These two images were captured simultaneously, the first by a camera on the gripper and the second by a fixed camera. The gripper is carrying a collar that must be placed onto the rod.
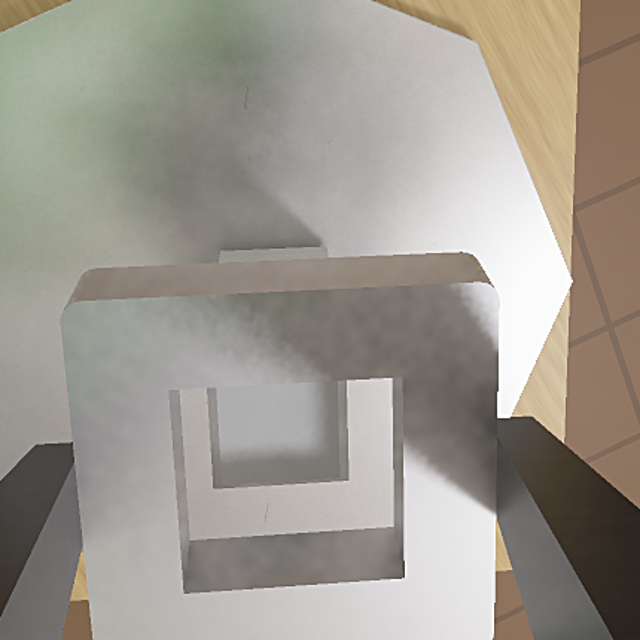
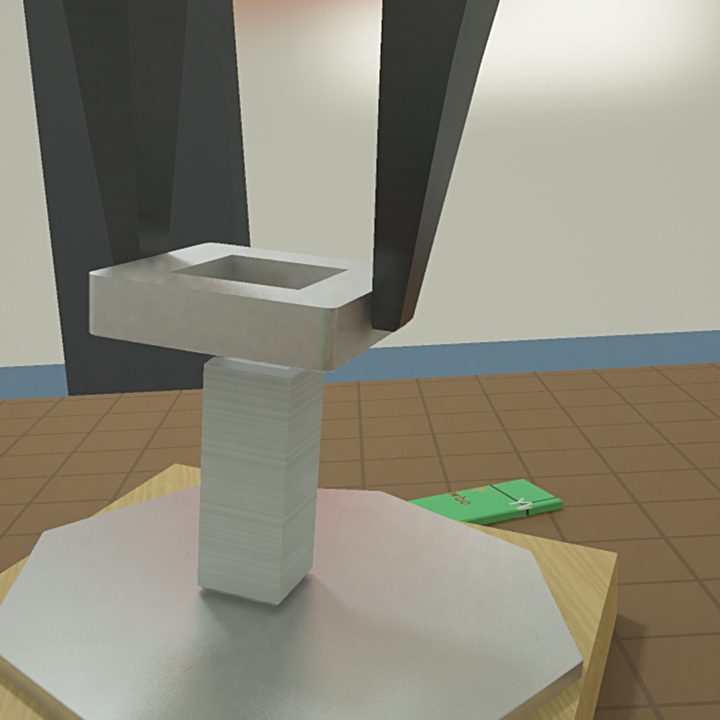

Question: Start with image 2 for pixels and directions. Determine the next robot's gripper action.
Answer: It's lined up and straight, so guide it straight on.
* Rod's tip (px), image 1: (279, 427)
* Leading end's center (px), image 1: (289, 441)
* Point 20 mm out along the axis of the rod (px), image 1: (280, 491)
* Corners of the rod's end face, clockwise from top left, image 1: (215, 376), (337, 369), (340, 477), (222, 484)
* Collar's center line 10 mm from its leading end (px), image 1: (290, 473)
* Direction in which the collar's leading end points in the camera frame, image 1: [-0.09, -0.27, 0.96]
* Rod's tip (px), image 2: (266, 354)
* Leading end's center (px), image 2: (260, 326)
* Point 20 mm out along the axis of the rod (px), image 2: (270, 275)
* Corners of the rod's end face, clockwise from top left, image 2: (213, 357), (248, 340), (317, 351), (287, 369)
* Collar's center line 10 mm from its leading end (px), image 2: (262, 287)
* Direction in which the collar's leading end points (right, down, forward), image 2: [-0.07, 0.96, 0.26]
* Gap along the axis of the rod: 7 mm
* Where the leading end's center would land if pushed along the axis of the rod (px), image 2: (259, 354)
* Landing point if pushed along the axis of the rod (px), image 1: (288, 421)
